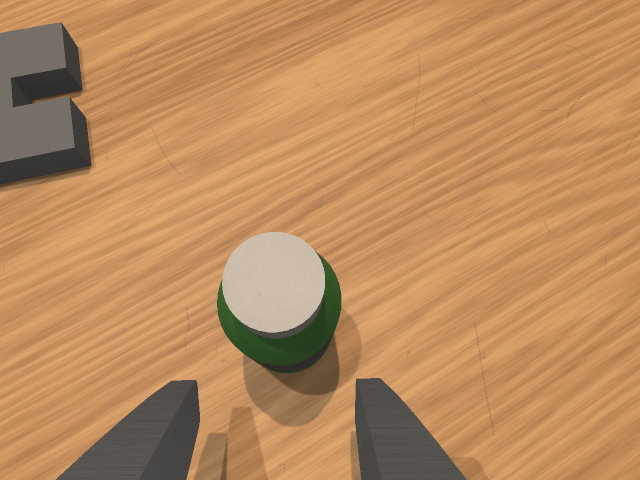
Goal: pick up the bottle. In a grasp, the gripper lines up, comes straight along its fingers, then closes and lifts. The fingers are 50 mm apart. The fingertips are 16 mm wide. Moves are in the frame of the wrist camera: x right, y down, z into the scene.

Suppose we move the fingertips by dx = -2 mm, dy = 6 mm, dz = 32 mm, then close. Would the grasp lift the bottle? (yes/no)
no

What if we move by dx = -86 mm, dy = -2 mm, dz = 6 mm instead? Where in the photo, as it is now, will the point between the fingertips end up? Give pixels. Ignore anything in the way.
(21, 386)

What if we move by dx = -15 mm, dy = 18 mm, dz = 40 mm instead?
(248, 410)

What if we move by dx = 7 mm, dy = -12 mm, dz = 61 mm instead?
(305, 328)

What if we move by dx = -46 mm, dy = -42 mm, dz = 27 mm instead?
(160, 264)

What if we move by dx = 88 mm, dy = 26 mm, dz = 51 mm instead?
(493, 419)

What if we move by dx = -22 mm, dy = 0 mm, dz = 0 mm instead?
(209, 399)
